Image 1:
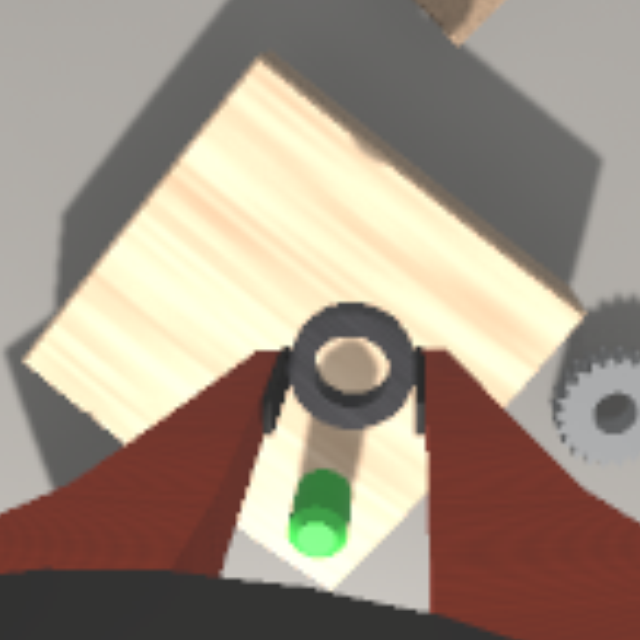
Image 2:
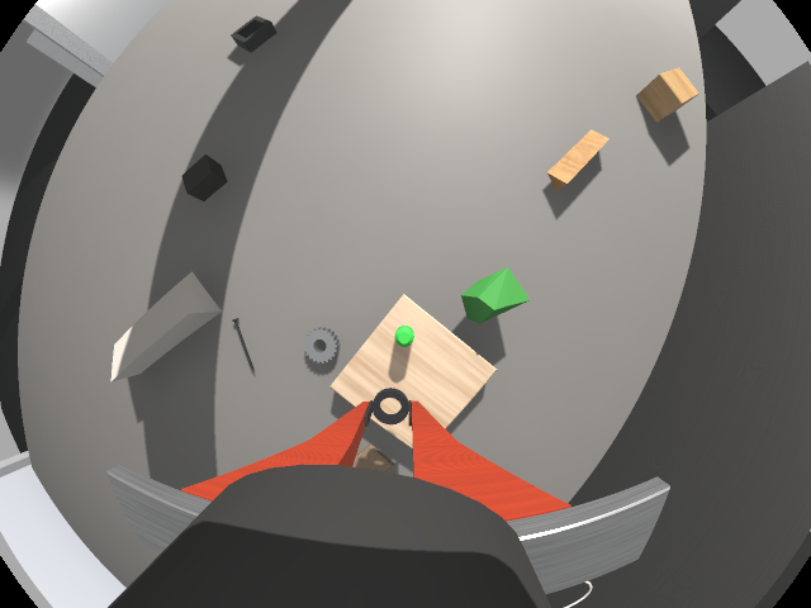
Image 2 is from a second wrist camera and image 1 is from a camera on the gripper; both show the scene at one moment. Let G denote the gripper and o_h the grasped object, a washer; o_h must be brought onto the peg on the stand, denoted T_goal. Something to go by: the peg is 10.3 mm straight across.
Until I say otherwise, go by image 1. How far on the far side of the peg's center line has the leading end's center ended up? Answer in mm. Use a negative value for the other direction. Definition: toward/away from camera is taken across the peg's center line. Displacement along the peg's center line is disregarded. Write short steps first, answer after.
Leading end at x=353, y=359, peg at x=316, y=538
Gap along the axis ≈ 5.2 mm
Pushed straight on, it lands at x=354, y=348
Its miss has a component of 194.7 px toward the camera
Scale that way ≈ 5.55 px/mm
Offset = 194.7 / 5.55 = 35.1 mm
Answer: -35.1
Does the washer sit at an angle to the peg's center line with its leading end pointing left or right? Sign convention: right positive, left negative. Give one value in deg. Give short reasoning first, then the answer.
Leading end at x=353, y=359
10 mm back along its center line: x=349, y=382
If it were straight, that would be at x=350, y=382
The difference has a component of 0.8 px left
At about 7.14 px/mm, that's 0.8 / 7.14 = 0.1 mm
Its rear end leans asin(0.1 / 10) = 1° that way, so its leading end points right
Answer: 1
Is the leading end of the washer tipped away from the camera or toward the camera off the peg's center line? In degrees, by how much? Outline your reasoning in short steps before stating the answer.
Leading end at x=353, y=359
10 mm back along its center line: x=349, y=382
If it were straight, that would be at x=350, y=382
The difference has a component of 0.4 px away from the camera
At about 6.52 px/mm, that's 0.4 / 6.52 = 0.1 mm
Its rear end leans asin(0.1 / 10) = 1° that way, so its leading end points toward the camera
Answer: Toward, 1°
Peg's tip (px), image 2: x=404, y=337
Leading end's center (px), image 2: x=391, y=404
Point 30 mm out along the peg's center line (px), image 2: x=402, y=346
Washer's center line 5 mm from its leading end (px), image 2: x=390, y=407
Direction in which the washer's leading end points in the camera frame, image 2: [0.01, -0.01, 1.00]
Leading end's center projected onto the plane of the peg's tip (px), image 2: x=391, y=401
